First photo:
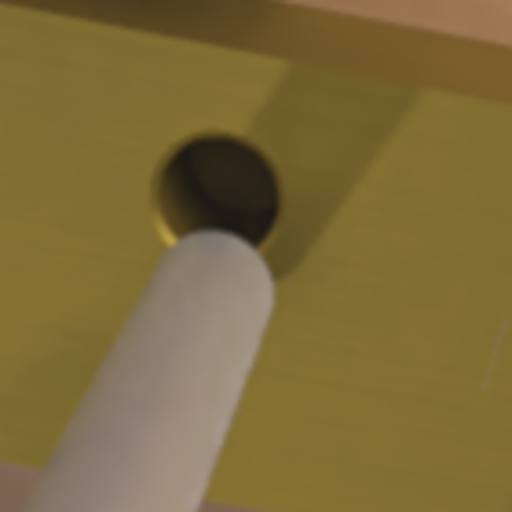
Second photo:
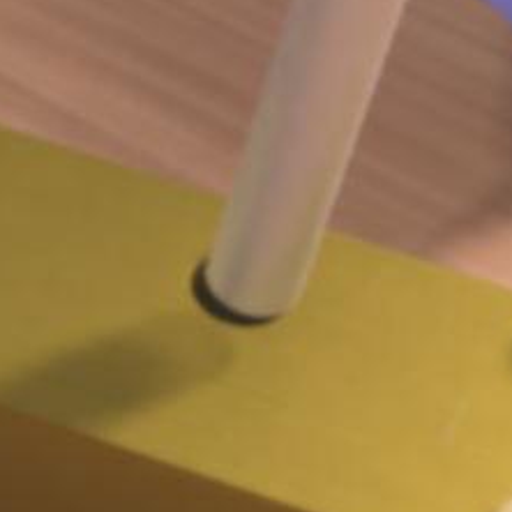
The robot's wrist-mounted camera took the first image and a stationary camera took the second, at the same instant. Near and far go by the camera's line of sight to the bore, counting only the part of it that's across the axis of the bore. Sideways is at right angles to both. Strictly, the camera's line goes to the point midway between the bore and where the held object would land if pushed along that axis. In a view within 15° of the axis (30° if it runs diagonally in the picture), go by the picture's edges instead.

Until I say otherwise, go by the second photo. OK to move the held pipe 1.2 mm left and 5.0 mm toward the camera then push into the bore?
Not yet. That move goes the wrong way. Shift the held pipe 1.2 mm left and 5.0 mm away from the camera. Then guide it straight in.
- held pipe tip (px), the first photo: [212, 292]
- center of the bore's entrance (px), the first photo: [217, 200]
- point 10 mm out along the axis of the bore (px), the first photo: [199, 229]
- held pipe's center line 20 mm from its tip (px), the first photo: [178, 366]
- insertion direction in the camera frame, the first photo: [0.02, -0.44, 0.90]
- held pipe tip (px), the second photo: [253, 279]
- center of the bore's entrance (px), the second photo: [238, 286]
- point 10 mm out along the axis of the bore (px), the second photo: [258, 217]
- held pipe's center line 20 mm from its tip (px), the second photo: [302, 134]
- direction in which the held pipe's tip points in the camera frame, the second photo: [-0.06, 0.73, 0.69]
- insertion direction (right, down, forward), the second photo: [-0.04, 0.73, 0.68]
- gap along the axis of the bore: 7.1 mm
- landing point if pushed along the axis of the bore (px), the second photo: [238, 327]
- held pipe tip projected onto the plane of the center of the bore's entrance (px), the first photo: [225, 269]
